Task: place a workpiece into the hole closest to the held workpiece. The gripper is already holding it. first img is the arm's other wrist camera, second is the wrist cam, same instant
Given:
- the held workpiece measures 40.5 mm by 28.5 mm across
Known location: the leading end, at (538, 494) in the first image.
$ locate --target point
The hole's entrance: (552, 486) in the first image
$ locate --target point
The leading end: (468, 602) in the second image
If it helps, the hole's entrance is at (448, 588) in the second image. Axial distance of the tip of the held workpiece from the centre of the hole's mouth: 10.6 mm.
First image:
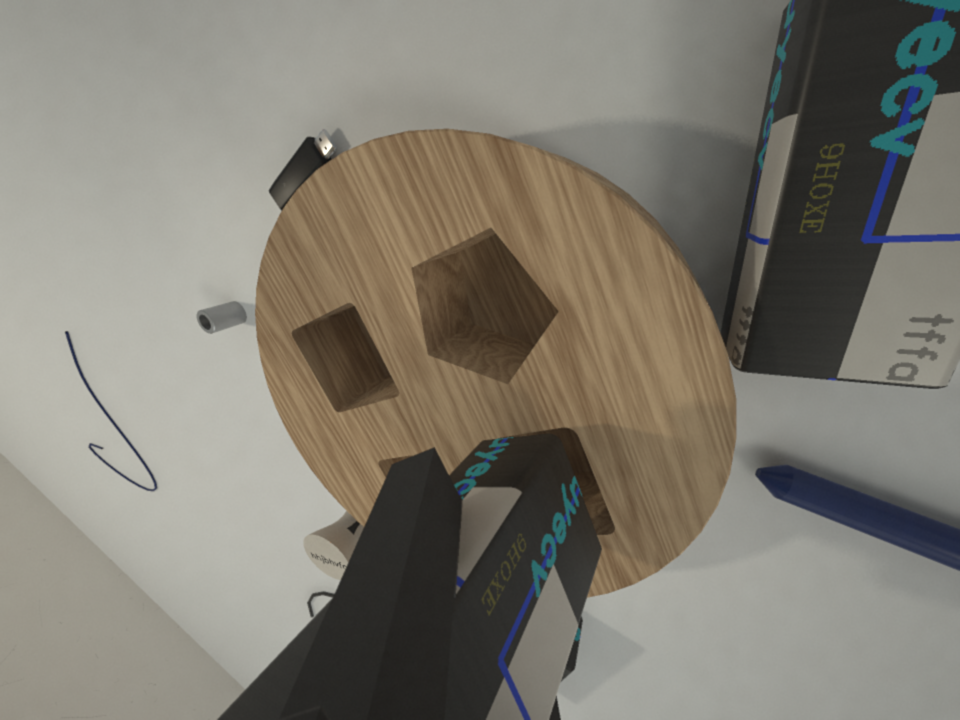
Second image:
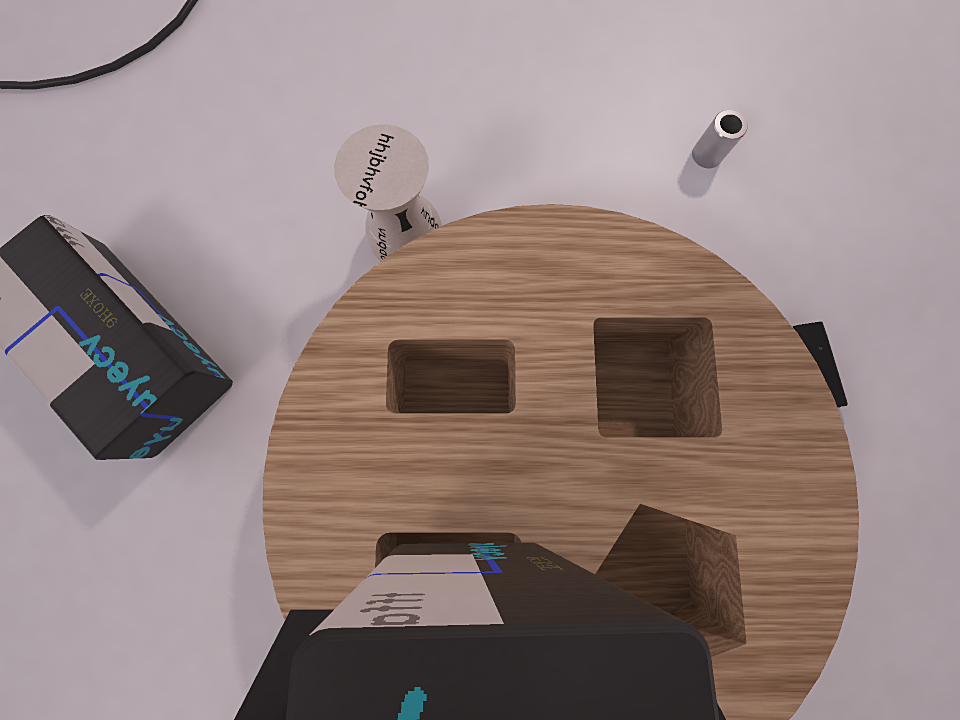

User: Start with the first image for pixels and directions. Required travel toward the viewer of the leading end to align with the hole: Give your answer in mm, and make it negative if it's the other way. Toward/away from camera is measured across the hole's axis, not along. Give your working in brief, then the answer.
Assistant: The first image: leading end at (538, 494), hole at (552, 486)
The second image: leading end at (468, 602), hole at (448, 588)
Let g be the gap along the axis, d the offset away from the first image's camera, and s the offset to the right in the first image
s ≈ -3.2 mm
In the first image it looks 3.8 mm out along the axis: 0.69 g + 0.72 d + 0.01 s = 3.8
In the second image it looks 5.7 mm across the axis (right is positive): -0.92 d - 0.39 s = 5.7
Solving: g = 10.6 mm, d = -4.8 mm
Answer: -4.8
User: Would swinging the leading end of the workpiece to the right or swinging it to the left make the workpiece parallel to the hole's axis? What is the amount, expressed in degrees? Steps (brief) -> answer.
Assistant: Leading end at (538, 494)
30 mm back along its center line: (492, 573)
If it were straight, that would be at (506, 581)
The difference has a component of 16.3 px to the left
At about 4.36 px/mm, that's 16.3 / 4.36 = 3.7 mm
Its rear end leans asin(3.7 / 30) = 7° that way, so its leading end points to the right
Answer: Left, 7°
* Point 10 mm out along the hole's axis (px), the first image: (545, 507)
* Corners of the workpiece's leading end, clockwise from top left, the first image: (480, 441), (557, 433), (601, 551), (523, 543)
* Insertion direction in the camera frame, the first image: [0.39, -0.39, 0.83]
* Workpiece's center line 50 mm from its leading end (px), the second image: (483, 674)
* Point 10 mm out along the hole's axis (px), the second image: (446, 600)
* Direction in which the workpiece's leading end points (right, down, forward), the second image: [-0.07, 0.28, 0.96]
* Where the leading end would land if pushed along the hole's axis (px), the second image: (469, 589)
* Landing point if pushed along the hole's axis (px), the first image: (547, 471)
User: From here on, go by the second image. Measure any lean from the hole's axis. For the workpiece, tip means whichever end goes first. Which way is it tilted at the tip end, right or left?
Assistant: left
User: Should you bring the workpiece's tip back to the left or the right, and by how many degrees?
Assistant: The right, 3°
